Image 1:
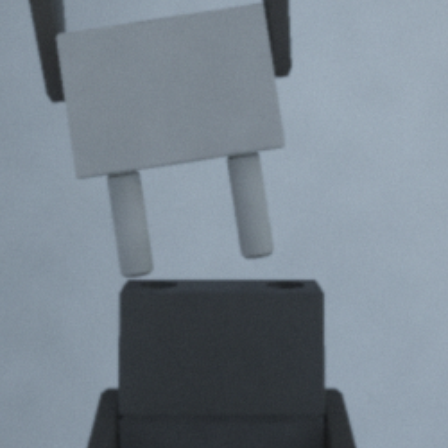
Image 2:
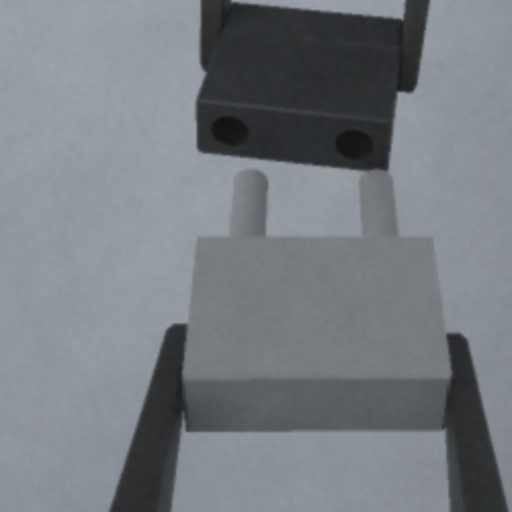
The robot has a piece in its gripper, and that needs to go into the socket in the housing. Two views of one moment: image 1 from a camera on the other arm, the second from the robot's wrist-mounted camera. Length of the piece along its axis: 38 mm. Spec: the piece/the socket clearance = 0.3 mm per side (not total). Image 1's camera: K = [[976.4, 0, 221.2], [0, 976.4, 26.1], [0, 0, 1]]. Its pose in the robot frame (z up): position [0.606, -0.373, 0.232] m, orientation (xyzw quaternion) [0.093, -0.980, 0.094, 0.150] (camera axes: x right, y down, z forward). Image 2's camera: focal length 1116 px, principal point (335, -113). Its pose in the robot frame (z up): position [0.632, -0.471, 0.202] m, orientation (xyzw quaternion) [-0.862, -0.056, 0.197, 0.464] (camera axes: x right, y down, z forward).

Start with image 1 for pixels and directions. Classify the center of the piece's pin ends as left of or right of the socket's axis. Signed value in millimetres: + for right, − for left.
-3

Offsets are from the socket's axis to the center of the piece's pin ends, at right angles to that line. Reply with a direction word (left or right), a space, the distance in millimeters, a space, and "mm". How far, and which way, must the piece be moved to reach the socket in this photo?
right 3 mm

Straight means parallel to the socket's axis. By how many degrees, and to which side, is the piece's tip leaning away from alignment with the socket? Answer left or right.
9 degrees, right

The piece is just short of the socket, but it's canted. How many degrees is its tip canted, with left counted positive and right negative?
-9°

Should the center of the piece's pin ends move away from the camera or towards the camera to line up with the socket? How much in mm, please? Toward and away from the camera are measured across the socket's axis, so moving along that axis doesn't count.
towards, 6 mm

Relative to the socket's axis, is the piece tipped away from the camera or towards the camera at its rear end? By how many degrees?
0 deg

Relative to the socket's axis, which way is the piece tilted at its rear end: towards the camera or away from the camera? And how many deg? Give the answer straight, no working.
0 deg
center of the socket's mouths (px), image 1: (221, 284)
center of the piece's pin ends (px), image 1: (198, 265)
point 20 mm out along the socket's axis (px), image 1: (221, 146)
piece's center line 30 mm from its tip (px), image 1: (168, 69)
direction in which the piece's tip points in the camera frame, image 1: [0.15, 0.98, -0.09]
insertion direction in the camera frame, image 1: [0.00, 1.00, -0.09]
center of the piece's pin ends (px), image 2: (313, 179)
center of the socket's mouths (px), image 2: (291, 138)
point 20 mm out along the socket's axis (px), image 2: (267, 240)
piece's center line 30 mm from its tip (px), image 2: (315, 351)
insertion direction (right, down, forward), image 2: [0.12, -0.48, 0.87]
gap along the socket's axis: 2 mm
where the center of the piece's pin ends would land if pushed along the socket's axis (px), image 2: (315, 170)
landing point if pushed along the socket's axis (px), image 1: (198, 278)

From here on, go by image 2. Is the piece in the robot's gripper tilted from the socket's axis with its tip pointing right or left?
left

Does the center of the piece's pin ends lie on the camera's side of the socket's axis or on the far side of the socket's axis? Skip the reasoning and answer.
far side

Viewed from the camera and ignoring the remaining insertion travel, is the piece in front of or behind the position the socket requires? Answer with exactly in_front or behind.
behind
